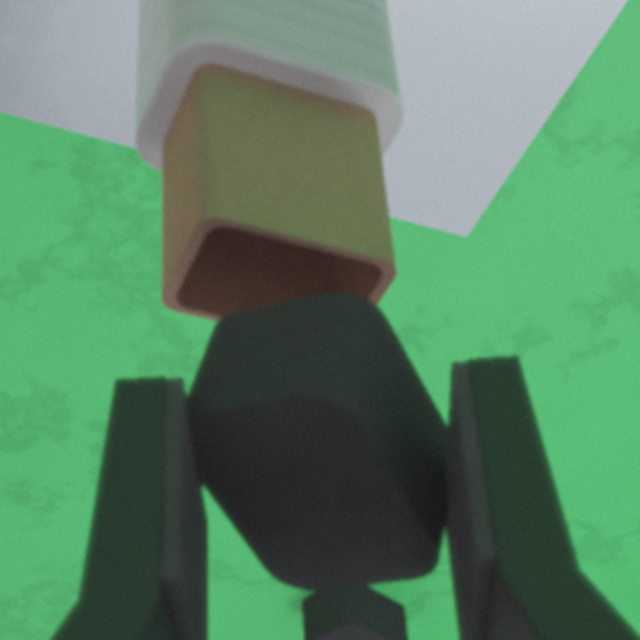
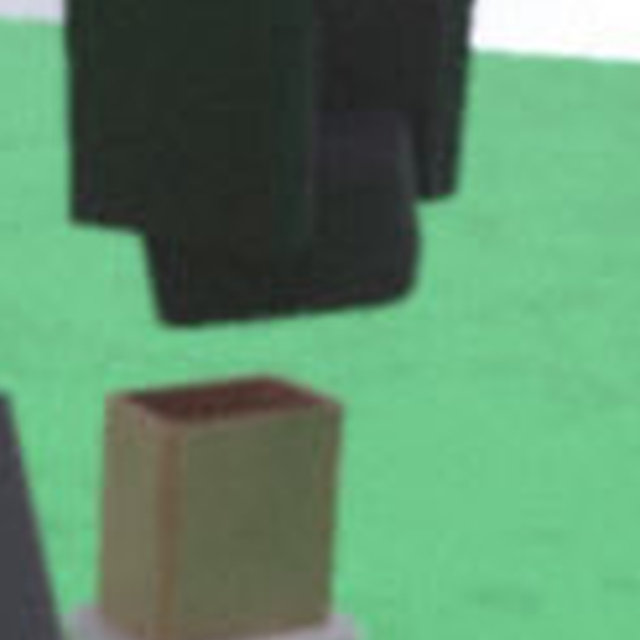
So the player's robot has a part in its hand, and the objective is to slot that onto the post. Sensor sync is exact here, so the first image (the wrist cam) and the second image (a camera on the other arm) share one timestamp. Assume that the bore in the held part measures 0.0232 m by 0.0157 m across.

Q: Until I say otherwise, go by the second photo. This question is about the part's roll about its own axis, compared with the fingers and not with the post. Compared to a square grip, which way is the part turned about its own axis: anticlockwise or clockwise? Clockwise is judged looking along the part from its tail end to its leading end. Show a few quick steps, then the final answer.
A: Across its leading end, its midline runs from (162, 295) to (421, 266)
Square in the fingers, that would run from (179, 273) to (406, 290)
So it's rolled about 24° anticlockwise
Final answer: Anticlockwise
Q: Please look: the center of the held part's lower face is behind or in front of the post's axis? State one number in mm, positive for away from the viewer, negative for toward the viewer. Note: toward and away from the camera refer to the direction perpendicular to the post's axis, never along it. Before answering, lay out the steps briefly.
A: The second photo: leading end at (290, 281), post at (224, 399)
The first photo: leading end at (338, 395), post at (279, 286)
Let g be the gap along the axis, d the offset away from the second photo's camera, and s the offset to the right in the second photo
s ≈ 5.9 mm
In the second photo it looks 12.2 mm out along the axis: 0.96 g + 0.26 d = 12.2
In the first photo it looks 5.3 mm across the axis (right is positive): 0.86 d + 0.52 s = 5.3
Solving: g = 12.0 mm, d = 2.6 mm
Final answer: 2.6
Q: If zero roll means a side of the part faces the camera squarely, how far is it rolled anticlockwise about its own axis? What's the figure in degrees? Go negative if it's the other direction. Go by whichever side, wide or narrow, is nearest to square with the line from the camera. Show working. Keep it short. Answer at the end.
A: Across its leading end, its midline runs from (162, 295) to (421, 266)
Square to the camera, that would run from (161, 304) to (420, 257)
So it's rolled about 10° clockwise
Final answer: -10
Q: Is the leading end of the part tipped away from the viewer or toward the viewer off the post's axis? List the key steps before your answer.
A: If it were straight, the part would be seen about 77° from end-on
It's seen about 66° from end-on
Its tail end leans 77 - 66 = 11° toward the viewer, so its leading end points away from the viewer
Final answer: Away
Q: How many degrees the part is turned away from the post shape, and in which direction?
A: 41° clockwise
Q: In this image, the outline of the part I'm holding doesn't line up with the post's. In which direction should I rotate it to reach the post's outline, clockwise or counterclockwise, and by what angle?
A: Counterclockwise, 41°.
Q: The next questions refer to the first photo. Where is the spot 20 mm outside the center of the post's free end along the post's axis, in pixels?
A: (288, 441)
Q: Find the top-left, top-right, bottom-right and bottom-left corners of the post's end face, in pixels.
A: (201, 212), (404, 264), (347, 351), (156, 307)
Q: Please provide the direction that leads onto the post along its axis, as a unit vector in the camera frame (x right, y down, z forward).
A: [-0.08, -0.78, 0.62]
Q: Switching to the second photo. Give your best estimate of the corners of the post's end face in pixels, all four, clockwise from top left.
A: (95, 393), (273, 371), (354, 405), (171, 429)
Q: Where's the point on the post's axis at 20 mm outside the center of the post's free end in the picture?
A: (234, 205)
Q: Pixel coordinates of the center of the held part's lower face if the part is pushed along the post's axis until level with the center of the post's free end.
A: (283, 395)
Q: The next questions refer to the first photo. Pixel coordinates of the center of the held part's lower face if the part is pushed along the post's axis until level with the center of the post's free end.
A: (330, 307)
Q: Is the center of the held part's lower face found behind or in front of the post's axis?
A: Behind
